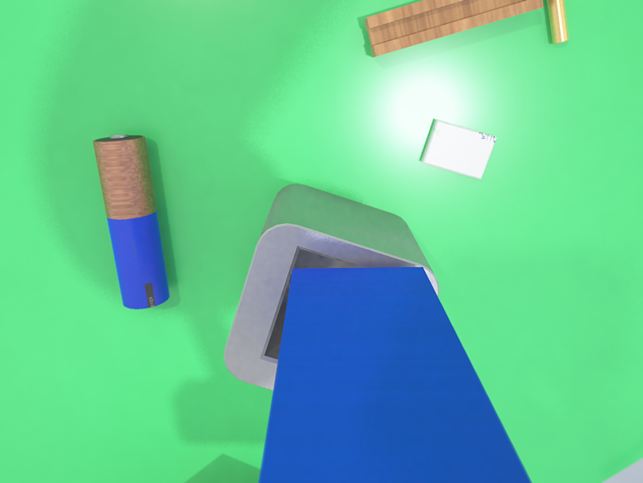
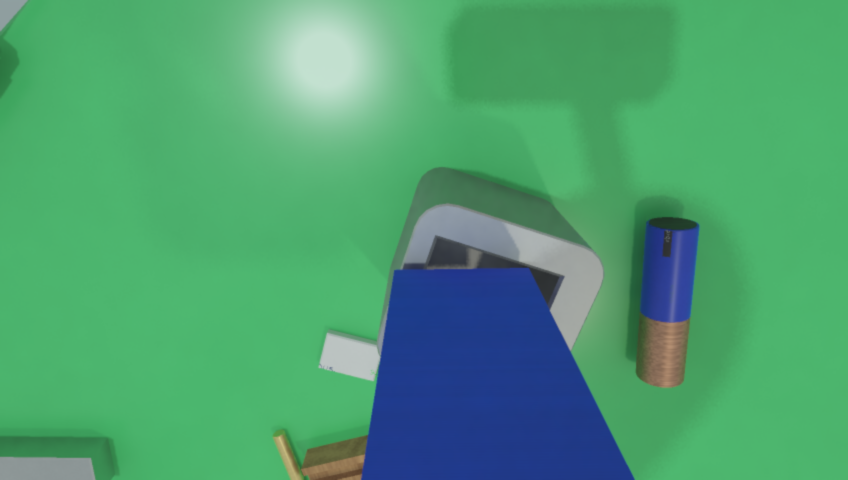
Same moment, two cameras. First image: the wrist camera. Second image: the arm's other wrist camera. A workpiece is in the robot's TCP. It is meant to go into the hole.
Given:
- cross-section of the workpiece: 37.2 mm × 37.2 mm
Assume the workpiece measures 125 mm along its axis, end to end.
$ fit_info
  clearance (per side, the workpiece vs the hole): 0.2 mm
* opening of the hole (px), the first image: (339, 322)
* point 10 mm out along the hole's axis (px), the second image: (480, 331)
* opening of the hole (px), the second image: (477, 315)
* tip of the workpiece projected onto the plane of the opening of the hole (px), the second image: (459, 320)
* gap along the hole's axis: 6 mm
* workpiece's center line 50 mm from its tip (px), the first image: (371, 437)

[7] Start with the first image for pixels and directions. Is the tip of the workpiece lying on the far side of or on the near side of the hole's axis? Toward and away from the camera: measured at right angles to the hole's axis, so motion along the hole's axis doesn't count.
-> near side

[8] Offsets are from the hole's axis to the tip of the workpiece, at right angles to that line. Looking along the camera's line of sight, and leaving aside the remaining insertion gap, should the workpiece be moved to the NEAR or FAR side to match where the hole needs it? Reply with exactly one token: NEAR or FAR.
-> FAR
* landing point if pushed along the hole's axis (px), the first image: (356, 317)
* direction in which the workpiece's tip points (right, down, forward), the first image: [0.00, -0.30, 0.95]

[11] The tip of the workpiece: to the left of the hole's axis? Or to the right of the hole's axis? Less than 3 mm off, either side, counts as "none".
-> right

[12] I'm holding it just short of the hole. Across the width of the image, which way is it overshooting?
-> To the right.

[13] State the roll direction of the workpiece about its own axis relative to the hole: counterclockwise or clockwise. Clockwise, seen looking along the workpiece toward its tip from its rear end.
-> counterclockwise

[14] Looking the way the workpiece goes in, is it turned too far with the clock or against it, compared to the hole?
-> Against it
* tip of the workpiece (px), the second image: (461, 329)
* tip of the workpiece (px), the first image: (357, 326)
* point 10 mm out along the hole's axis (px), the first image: (340, 338)
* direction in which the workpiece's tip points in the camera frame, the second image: [0.00, -0.30, 0.95]
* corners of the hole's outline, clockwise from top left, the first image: (299, 249), (418, 286), (375, 389), (263, 357)
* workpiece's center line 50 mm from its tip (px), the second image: (476, 444)
